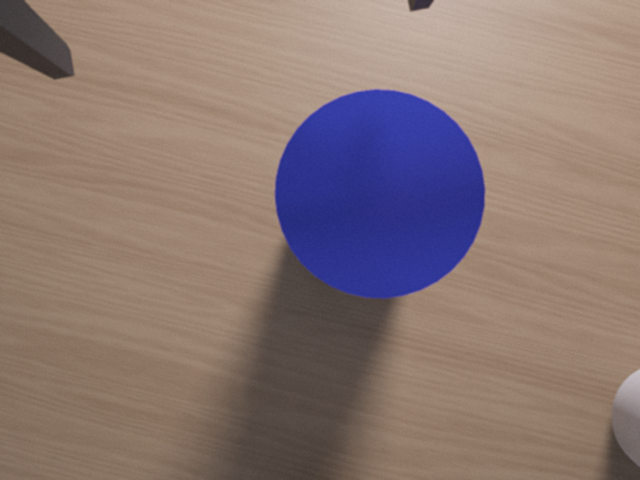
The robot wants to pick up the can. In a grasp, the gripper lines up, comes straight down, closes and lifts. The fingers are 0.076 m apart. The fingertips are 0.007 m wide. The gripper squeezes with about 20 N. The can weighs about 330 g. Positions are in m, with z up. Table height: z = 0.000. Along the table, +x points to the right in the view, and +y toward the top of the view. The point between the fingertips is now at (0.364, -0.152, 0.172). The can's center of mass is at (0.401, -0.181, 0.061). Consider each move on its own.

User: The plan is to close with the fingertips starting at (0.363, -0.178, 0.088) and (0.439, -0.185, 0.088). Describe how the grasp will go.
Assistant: It's held firmly, and lifts cleanly.

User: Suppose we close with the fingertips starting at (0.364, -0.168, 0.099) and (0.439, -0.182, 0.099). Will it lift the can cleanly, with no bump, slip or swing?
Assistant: Yes

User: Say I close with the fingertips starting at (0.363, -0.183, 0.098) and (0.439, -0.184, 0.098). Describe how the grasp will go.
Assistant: It's held firmly, and lifts cleanly.

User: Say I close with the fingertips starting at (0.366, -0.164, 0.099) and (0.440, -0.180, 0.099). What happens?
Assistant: It's held firmly, and lifts cleanly.

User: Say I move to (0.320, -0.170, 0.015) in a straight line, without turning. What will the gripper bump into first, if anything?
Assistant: The can

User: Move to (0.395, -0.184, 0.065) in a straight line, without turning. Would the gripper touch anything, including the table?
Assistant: Yes.

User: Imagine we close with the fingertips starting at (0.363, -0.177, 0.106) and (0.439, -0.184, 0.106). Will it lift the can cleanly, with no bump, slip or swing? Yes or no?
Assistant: Yes

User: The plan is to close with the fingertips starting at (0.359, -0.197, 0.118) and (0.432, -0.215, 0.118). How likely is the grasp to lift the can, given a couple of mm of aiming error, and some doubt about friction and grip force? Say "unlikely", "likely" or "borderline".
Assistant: unlikely

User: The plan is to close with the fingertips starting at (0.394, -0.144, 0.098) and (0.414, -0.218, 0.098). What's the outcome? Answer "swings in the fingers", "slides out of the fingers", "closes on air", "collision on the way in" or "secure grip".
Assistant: secure grip

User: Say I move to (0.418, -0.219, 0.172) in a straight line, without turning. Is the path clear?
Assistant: Yes.
